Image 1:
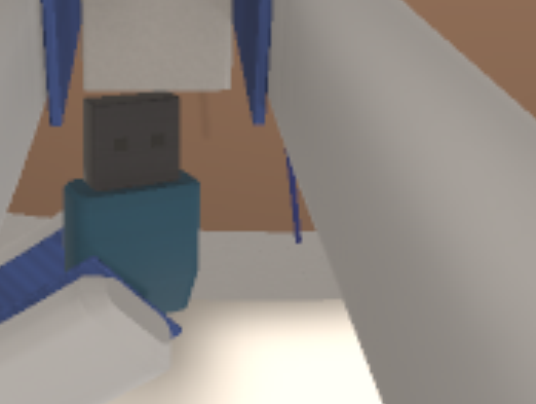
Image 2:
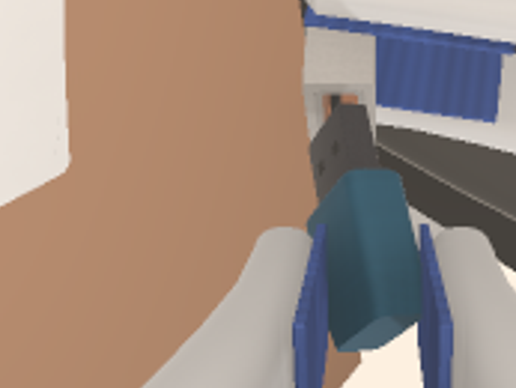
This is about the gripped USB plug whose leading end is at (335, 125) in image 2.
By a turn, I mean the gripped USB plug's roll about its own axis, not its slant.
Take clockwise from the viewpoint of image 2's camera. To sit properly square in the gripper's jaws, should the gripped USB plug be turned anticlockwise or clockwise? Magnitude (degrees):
26 degrees anticlockwise
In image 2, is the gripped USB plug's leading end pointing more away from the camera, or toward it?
Away
